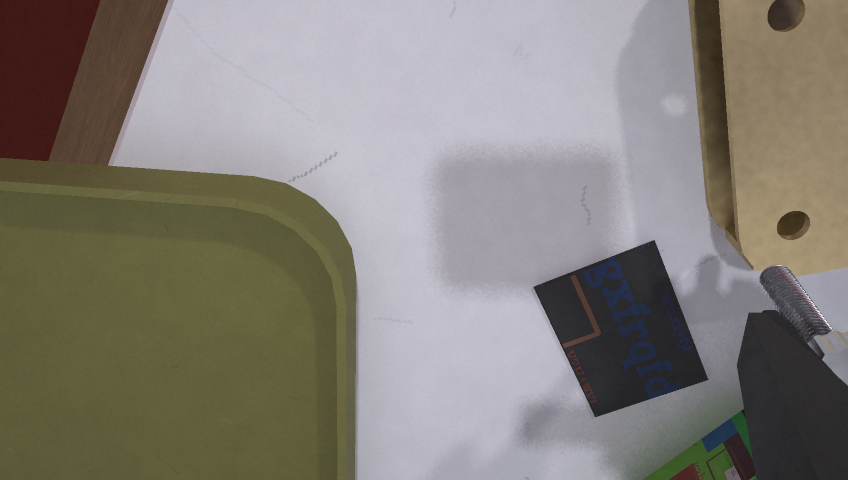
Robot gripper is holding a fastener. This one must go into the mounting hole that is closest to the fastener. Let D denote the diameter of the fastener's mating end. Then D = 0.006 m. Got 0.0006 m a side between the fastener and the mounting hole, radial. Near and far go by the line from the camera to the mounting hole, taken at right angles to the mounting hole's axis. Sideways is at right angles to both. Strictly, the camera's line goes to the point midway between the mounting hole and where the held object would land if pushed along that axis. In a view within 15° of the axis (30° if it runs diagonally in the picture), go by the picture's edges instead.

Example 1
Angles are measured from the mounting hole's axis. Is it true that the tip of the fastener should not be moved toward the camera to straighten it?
No
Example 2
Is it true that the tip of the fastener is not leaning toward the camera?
Yes
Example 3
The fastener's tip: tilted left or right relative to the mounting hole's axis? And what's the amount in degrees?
Right, 4°
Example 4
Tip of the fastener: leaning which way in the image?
Right
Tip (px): [775, 277]
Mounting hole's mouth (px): [793, 225]
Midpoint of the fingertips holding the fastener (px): [813, 335]
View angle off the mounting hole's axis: 33°
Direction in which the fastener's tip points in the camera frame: [0.16, -0.40, 0.90]
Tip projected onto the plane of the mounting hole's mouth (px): [730, 227]
